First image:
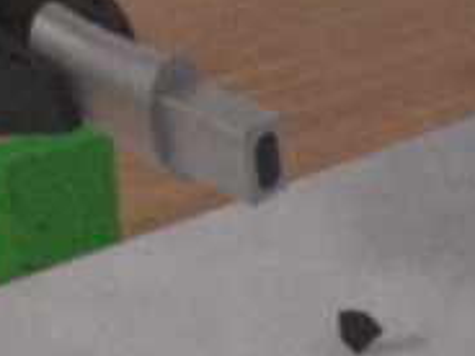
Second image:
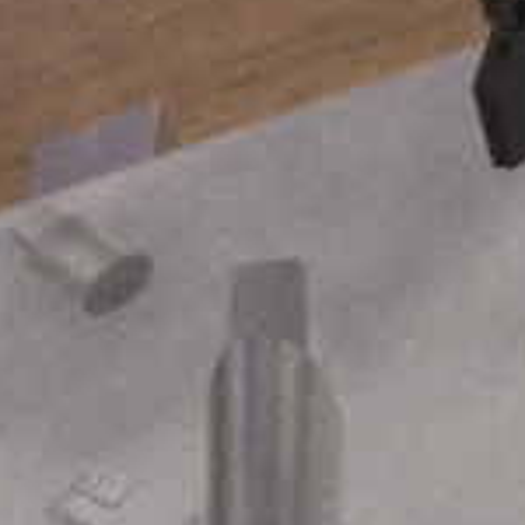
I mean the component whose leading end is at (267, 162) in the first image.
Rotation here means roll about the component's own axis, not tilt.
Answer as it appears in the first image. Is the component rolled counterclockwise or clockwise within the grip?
clockwise

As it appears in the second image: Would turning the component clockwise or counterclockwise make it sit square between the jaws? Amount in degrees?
clockwise, 9.7°

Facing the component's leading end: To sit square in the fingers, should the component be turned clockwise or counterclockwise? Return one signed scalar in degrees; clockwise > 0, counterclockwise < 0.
-9.7
